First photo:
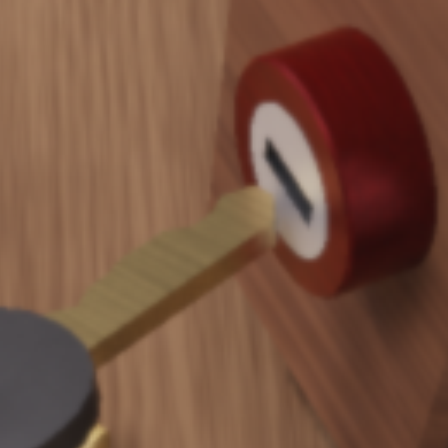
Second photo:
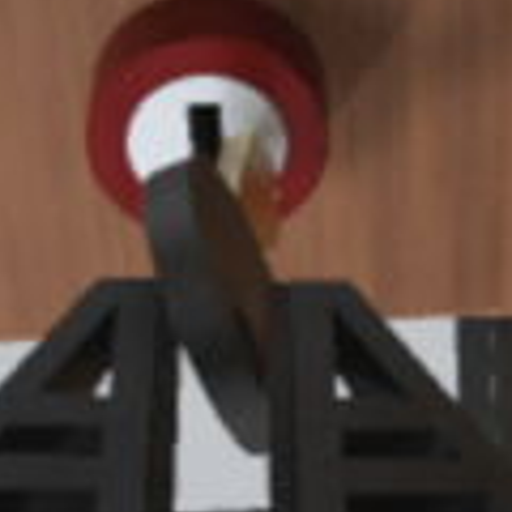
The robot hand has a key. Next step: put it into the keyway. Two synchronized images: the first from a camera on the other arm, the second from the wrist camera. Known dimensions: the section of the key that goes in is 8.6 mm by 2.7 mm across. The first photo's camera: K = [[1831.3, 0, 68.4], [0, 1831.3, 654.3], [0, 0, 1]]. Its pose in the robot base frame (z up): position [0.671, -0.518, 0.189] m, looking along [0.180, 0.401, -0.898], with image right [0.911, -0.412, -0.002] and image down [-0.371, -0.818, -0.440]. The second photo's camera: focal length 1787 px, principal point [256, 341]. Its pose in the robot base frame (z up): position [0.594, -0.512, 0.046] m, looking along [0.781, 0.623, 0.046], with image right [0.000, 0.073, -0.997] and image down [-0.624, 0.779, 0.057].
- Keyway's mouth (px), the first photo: [288, 181]
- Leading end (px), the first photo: [265, 201]
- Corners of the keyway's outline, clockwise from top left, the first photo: [267, 133], [314, 205], [309, 229], [263, 158]
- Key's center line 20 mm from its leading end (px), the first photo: [108, 309]
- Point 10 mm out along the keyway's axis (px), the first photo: [190, 217]
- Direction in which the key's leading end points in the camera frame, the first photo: [0.75, -0.57, 0.33]
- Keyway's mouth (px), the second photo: [207, 145]
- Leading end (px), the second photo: [259, 165]
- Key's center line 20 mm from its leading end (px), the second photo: [244, 233]
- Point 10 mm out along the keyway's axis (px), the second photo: [204, 205]
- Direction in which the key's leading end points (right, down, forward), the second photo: [0.06, -0.37, 0.93]
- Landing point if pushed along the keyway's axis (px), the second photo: [259, 161]
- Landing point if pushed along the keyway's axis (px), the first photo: [272, 199]
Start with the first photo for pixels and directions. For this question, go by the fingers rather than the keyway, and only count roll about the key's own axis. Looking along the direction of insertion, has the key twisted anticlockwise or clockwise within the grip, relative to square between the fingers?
anticlockwise
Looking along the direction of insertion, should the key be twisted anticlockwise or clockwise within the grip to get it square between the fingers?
clockwise
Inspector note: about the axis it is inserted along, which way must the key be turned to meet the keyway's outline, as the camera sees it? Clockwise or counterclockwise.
clockwise
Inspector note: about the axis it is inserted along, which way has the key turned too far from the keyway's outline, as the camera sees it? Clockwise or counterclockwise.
counterclockwise
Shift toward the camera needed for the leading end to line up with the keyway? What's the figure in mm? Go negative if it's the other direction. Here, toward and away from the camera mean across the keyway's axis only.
5
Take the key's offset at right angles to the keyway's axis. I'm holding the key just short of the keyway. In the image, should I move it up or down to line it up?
up
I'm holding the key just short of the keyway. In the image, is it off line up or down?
down
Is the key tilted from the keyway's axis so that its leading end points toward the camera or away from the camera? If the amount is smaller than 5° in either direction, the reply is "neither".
Away
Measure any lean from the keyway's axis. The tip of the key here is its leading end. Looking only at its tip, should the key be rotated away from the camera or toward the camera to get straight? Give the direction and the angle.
Toward the camera, 12°
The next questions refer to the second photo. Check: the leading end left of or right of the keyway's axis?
Right
